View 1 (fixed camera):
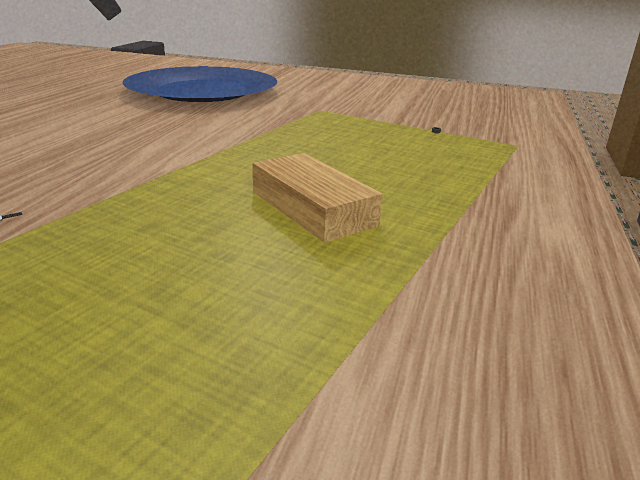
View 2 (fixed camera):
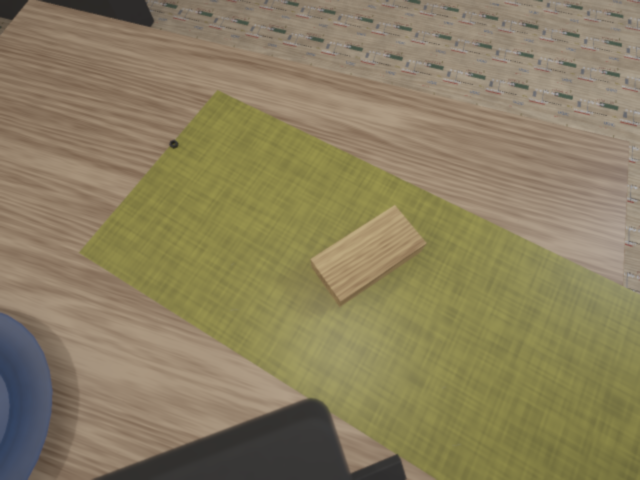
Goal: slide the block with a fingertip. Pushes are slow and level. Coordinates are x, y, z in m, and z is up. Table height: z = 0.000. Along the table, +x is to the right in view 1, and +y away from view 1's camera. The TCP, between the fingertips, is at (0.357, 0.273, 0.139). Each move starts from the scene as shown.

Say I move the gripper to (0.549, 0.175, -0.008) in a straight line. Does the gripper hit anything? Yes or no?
Yes

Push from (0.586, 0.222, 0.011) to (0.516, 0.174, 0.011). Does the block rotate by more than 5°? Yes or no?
Yes

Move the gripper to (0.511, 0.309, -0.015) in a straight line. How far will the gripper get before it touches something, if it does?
About 0.194 m

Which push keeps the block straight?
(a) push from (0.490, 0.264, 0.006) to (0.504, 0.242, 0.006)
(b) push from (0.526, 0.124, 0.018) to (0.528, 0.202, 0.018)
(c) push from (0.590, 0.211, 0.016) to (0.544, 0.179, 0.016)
(a)

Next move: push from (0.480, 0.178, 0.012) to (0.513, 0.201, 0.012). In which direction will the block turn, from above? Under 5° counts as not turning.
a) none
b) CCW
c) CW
c

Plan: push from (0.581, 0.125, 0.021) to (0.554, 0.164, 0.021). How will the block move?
It slides along with almost no turn.
